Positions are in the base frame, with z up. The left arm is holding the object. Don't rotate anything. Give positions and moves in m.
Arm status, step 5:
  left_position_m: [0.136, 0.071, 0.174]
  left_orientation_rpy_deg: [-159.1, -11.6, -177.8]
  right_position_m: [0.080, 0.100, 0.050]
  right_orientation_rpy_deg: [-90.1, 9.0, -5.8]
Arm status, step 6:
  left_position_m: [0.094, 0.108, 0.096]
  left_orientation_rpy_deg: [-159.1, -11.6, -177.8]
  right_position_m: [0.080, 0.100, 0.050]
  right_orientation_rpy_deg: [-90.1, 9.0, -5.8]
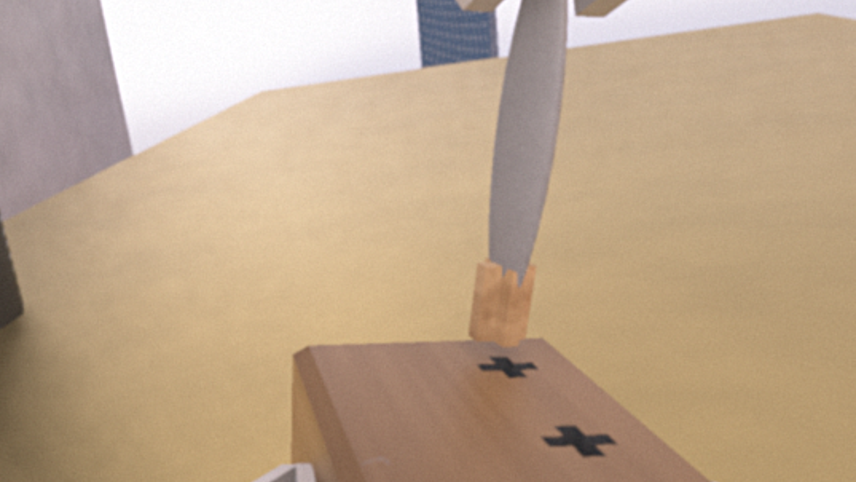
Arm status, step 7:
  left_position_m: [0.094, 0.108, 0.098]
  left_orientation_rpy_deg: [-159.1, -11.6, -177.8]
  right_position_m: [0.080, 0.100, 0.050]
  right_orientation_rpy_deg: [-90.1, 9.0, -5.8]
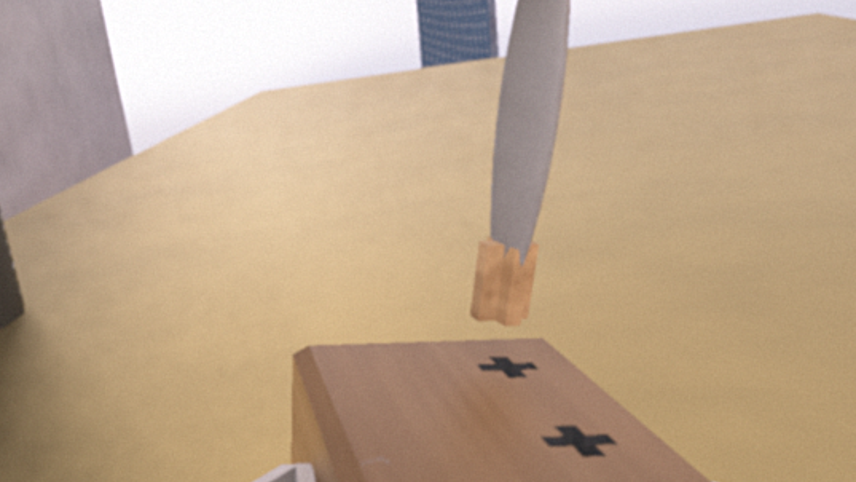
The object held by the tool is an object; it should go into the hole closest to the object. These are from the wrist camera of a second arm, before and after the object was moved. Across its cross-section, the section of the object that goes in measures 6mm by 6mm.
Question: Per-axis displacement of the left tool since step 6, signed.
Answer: [0.000, 0.000, 0.002]

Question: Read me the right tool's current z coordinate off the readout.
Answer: 0.050
